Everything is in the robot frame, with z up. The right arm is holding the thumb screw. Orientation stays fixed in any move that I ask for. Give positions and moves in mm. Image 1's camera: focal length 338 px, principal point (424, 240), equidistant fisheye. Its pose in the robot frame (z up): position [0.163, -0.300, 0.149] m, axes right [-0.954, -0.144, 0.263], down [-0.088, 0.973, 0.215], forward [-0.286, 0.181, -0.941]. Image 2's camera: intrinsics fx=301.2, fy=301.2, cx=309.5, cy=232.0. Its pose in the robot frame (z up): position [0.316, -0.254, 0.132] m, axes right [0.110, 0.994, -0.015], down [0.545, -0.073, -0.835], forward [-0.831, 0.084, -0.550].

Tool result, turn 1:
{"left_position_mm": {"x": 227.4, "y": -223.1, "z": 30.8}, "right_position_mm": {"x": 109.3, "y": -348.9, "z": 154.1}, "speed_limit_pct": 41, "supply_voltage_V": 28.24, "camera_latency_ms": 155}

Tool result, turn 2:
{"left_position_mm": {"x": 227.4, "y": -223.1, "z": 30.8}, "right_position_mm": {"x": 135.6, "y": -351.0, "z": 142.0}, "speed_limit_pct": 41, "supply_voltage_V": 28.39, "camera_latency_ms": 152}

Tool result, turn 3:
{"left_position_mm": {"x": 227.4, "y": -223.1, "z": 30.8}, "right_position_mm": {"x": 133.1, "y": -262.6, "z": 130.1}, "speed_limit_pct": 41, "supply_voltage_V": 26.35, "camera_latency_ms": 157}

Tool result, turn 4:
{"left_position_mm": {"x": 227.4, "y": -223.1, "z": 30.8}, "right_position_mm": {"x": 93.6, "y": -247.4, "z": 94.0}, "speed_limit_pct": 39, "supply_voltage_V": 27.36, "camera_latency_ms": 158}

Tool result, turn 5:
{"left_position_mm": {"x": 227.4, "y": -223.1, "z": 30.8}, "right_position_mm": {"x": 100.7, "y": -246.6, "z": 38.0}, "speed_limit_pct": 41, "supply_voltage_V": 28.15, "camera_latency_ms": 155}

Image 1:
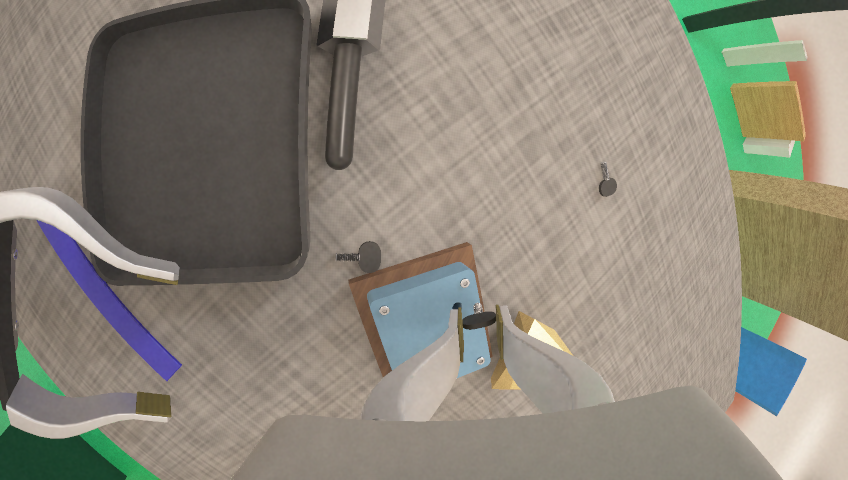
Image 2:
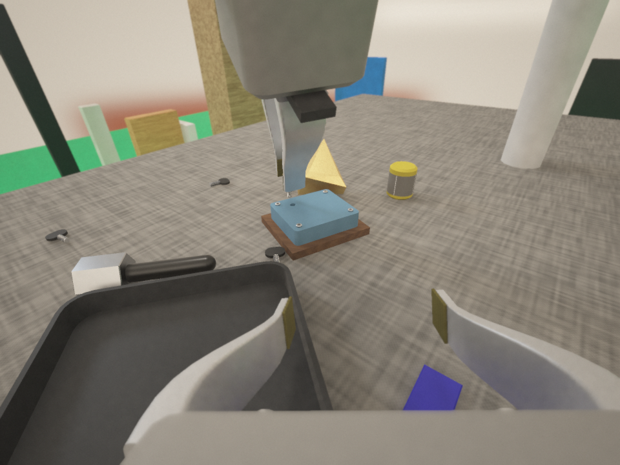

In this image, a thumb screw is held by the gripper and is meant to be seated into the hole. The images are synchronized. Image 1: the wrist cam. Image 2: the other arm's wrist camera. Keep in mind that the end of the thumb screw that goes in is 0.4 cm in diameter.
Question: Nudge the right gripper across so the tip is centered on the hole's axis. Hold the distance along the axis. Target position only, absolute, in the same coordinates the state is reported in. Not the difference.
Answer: {"x": 109.0, "y": -244.7, "z": 38.0}
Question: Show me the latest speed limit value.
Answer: 41%
